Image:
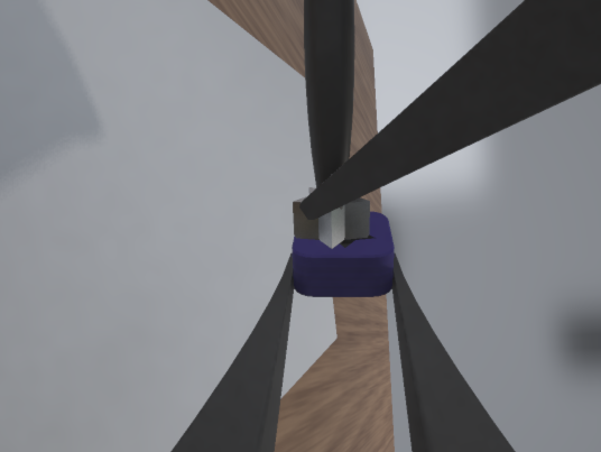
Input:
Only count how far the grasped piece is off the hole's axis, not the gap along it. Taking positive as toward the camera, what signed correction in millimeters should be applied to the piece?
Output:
-41.7 mm
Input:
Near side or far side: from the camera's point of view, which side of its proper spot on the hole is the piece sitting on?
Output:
Near side
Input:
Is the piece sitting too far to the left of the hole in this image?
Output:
Yes
